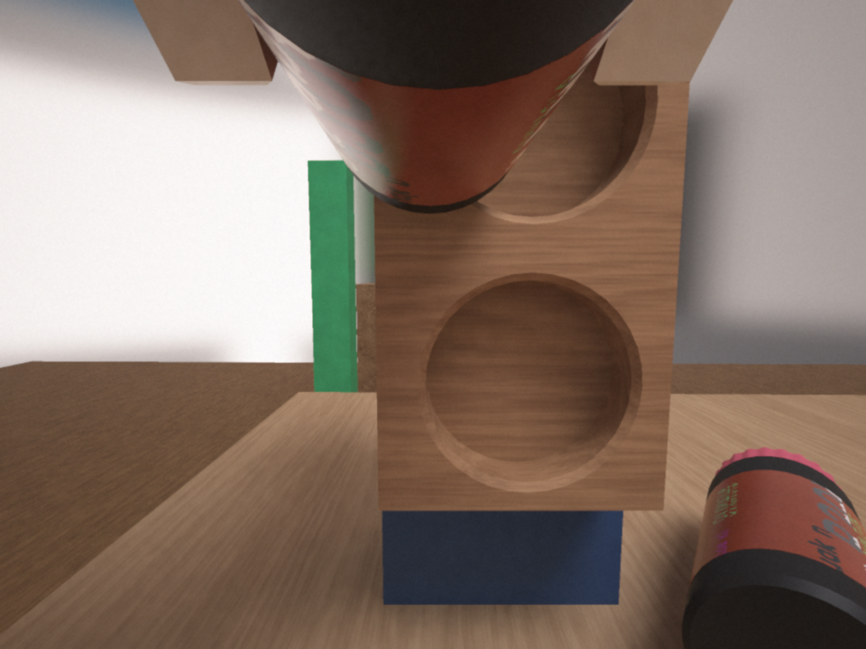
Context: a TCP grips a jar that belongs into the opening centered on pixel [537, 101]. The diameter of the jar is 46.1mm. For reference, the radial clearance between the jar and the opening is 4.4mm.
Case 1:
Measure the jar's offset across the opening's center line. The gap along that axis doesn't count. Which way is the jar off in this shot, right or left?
It's off to the left.

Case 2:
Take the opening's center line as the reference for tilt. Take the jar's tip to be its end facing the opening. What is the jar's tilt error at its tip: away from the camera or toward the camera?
The tip is off by 2° toward the camera.

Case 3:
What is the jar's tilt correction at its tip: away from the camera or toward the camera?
The tip needs 2° away from the camera.

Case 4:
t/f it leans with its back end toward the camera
false

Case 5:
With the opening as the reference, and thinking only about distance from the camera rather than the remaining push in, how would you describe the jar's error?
Closer to the camera than the target

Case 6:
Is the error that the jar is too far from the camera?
No

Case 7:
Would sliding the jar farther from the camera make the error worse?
No
